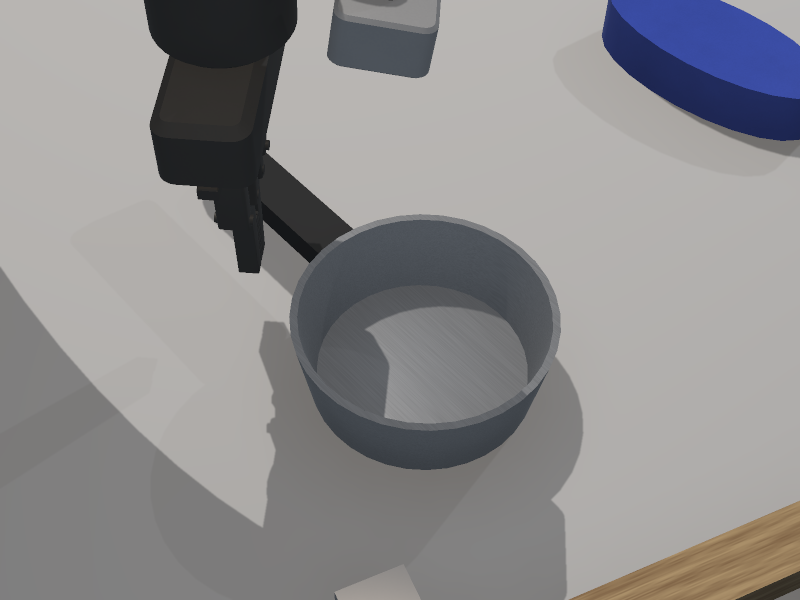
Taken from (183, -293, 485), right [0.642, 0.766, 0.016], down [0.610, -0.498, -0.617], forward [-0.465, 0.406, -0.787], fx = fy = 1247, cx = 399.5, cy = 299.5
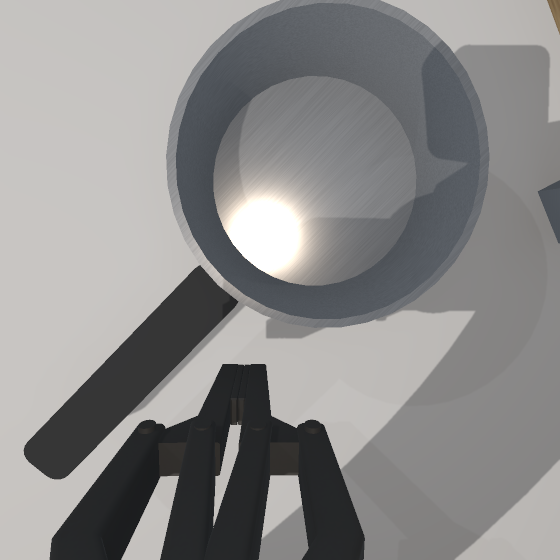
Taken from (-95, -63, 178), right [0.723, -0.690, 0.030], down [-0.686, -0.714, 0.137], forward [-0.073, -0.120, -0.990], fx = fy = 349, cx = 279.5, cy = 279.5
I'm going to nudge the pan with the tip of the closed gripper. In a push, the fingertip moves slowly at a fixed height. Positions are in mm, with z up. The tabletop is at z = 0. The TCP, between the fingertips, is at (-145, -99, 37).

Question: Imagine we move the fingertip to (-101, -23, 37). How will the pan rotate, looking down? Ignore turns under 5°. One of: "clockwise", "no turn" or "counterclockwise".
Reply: clockwise
